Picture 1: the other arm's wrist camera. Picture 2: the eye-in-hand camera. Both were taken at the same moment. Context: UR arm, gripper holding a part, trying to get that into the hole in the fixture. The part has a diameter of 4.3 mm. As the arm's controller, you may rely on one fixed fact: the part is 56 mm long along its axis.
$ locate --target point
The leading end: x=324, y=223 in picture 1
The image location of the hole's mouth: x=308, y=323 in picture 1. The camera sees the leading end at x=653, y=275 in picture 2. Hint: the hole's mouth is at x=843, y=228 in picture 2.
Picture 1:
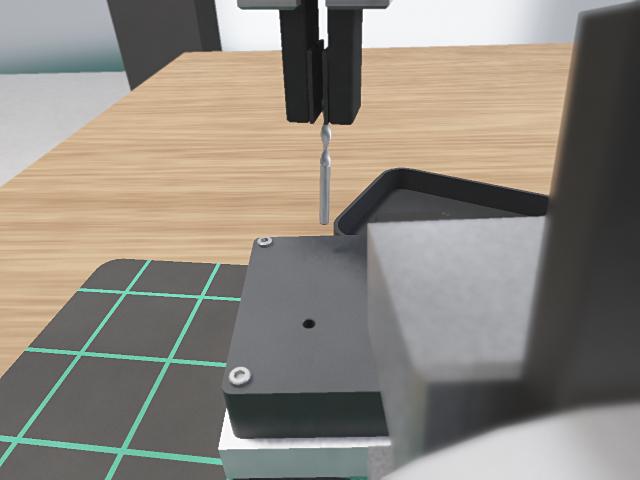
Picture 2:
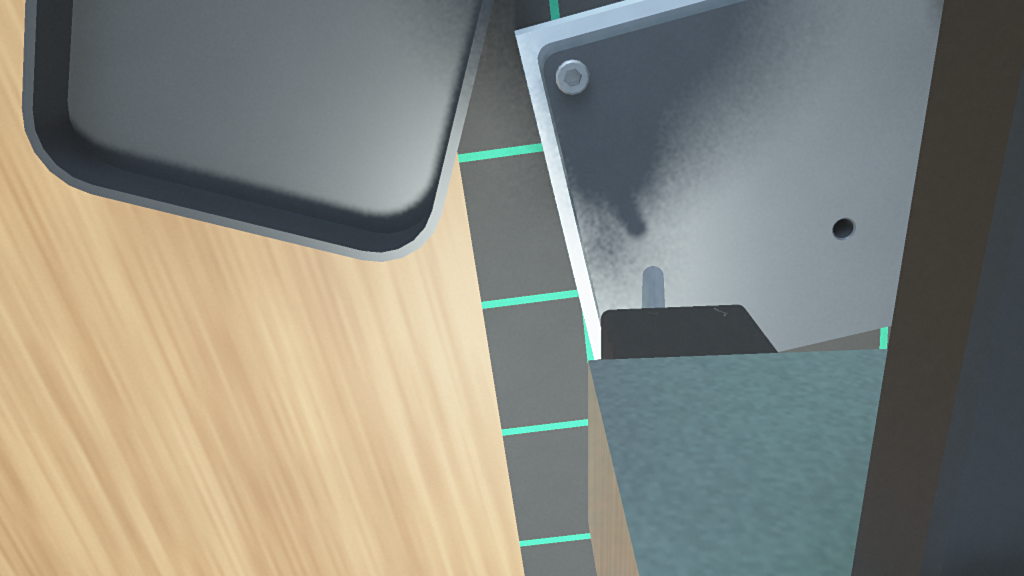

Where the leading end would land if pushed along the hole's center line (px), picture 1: x=324, y=250
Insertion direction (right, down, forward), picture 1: [0.03, 0.83, 0.56]
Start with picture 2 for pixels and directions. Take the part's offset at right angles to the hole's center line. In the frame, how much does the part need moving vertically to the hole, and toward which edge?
5.4 mm, toward the top edge
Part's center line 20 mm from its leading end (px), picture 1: x=324, y=177
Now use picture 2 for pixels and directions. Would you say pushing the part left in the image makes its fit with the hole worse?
Yes
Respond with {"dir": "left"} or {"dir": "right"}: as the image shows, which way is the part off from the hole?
{"dir": "left"}
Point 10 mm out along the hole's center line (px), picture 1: x=307, y=302
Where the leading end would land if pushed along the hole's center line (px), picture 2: x=641, y=252
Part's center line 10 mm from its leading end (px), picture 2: x=653, y=293
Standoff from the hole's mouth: 14.2 mm
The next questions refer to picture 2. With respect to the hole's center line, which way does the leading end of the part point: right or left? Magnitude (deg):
10° right
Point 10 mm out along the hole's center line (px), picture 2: x=863, y=243
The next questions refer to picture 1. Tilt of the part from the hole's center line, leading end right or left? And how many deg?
3° left
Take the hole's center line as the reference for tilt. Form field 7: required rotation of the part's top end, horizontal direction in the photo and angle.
Left, 3°
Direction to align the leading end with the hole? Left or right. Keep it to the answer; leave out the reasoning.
Left
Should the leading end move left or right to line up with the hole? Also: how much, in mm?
7.4 mm left
